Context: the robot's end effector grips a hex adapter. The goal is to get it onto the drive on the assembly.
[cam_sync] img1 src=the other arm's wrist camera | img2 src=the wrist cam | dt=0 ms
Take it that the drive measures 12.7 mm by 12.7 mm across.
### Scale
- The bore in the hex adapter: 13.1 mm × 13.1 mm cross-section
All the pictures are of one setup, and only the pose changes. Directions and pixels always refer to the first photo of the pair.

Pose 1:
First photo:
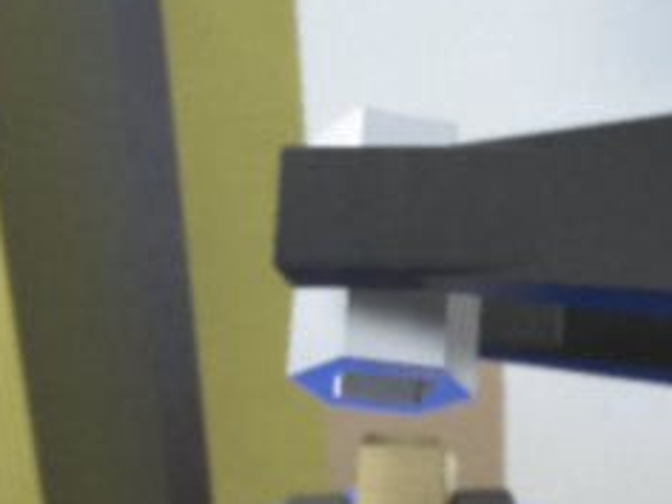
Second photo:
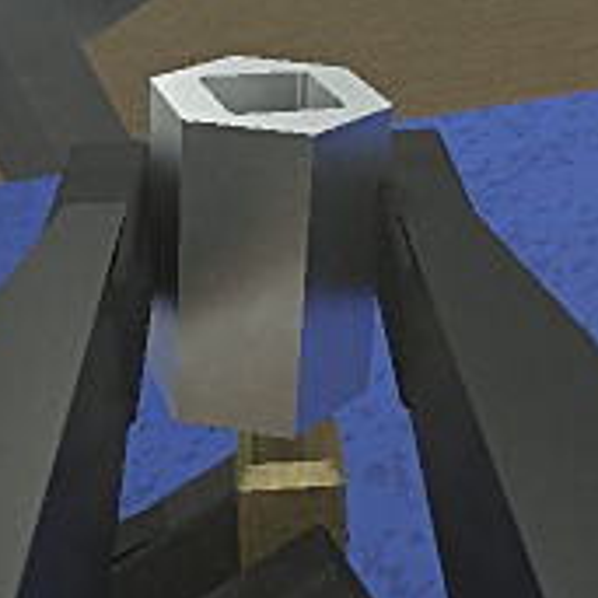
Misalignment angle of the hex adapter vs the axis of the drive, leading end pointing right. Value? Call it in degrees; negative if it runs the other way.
-1
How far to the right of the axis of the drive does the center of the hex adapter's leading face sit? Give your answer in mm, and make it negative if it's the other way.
-4.1
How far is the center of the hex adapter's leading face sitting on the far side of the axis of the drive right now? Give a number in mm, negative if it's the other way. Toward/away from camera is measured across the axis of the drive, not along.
-2.9
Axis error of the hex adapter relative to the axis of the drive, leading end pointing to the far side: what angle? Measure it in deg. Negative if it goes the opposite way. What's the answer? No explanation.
-5
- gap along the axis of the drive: 6.7 mm

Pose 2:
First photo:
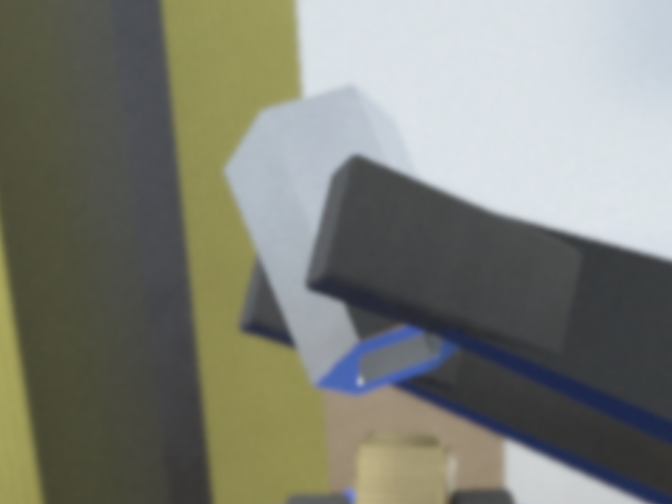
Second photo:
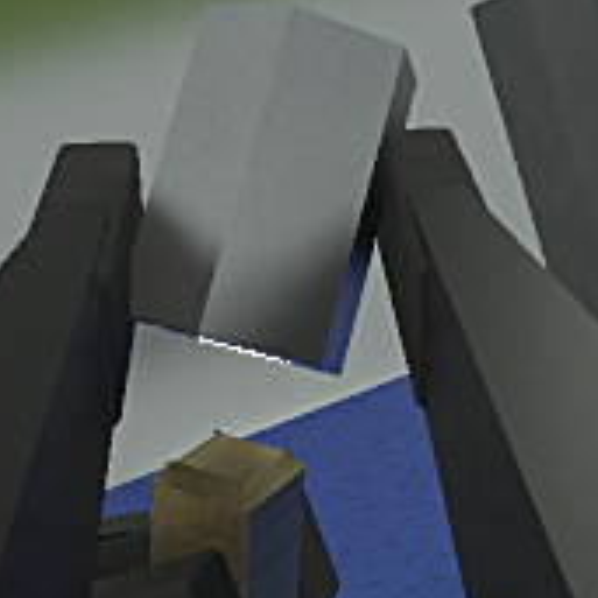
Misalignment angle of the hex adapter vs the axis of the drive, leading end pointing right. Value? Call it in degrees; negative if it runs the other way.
25
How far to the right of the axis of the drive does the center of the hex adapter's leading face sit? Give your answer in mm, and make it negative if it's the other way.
-1.7
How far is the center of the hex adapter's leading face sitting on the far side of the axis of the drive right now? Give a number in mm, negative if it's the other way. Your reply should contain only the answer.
-1.3
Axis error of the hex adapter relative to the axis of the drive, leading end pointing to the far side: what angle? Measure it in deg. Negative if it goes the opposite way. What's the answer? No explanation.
-5
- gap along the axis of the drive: 11.9 mm

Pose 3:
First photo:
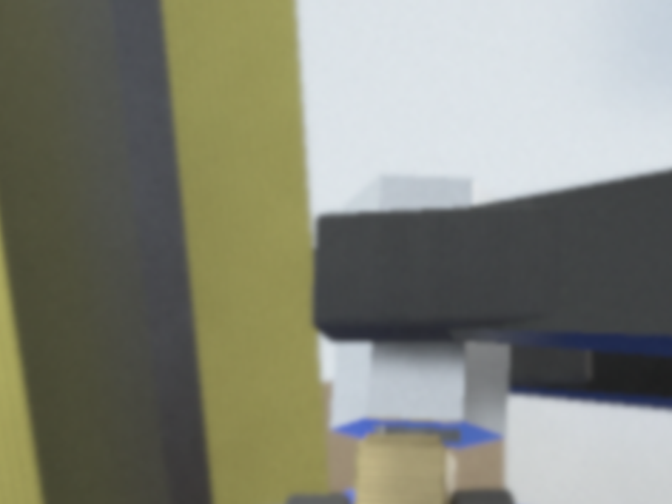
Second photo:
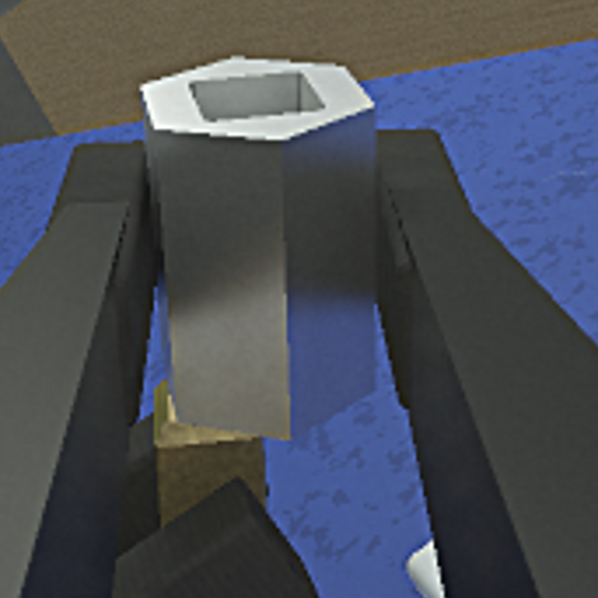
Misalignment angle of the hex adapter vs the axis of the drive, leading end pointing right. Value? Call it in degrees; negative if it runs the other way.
0
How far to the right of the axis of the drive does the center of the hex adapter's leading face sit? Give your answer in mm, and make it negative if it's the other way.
1.4
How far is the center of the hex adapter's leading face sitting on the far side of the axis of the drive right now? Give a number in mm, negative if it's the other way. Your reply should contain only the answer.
7.2
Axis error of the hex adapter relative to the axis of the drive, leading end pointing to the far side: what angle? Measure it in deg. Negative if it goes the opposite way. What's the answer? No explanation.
0
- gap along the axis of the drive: 2.0 mm

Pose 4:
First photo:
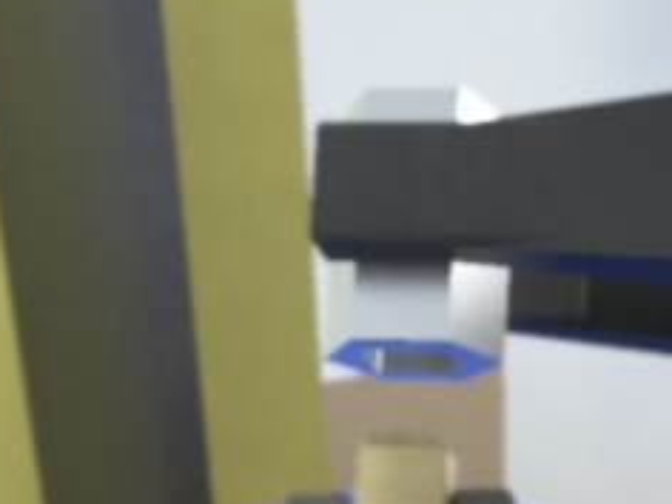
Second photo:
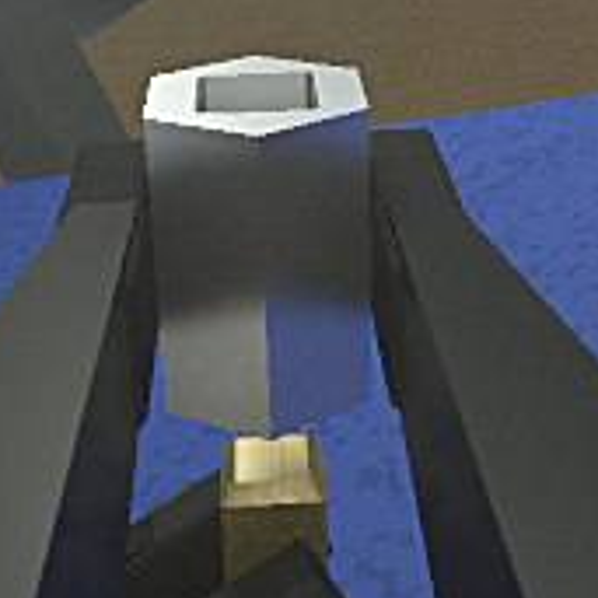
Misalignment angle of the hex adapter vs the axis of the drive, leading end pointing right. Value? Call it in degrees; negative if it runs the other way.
0
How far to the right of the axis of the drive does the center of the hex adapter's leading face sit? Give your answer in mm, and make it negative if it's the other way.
0.0
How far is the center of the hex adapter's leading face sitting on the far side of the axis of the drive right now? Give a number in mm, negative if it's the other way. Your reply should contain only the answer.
0.0
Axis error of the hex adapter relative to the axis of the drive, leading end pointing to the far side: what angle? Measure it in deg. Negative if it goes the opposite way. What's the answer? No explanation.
0
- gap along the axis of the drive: 11.4 mm

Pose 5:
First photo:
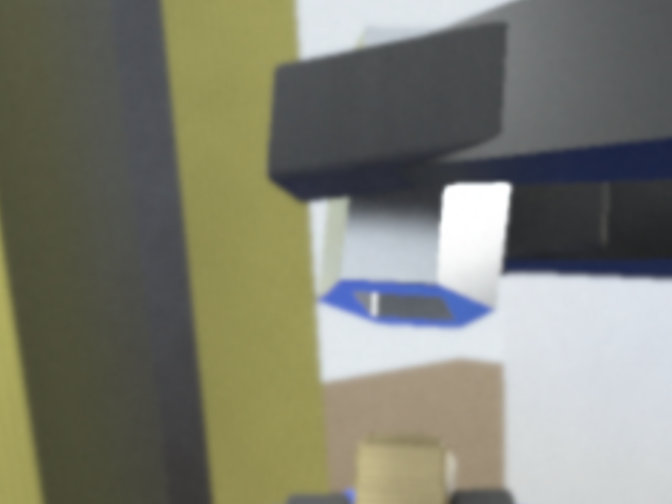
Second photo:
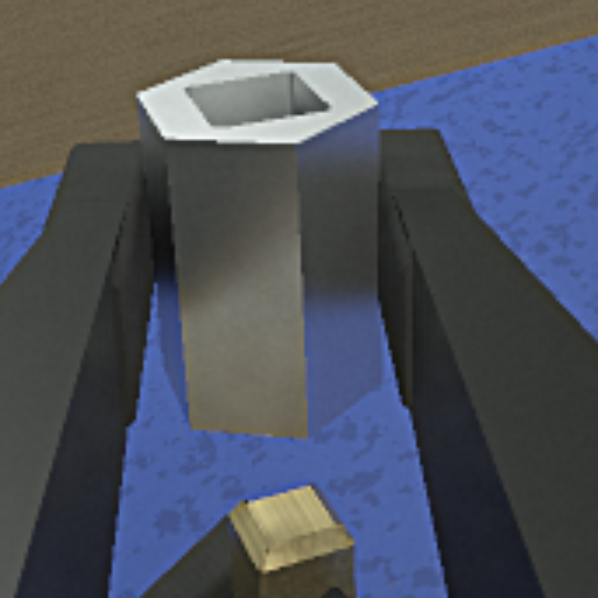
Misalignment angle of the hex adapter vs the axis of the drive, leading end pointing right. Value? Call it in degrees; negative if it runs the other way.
-2
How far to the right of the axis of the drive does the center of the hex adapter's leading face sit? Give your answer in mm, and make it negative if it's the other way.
-1.4
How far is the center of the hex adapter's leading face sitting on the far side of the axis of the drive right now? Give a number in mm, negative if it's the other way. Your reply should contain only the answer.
-1.0
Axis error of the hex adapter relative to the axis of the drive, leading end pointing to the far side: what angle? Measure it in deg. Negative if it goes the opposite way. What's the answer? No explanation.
2
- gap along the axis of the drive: 19.3 mm
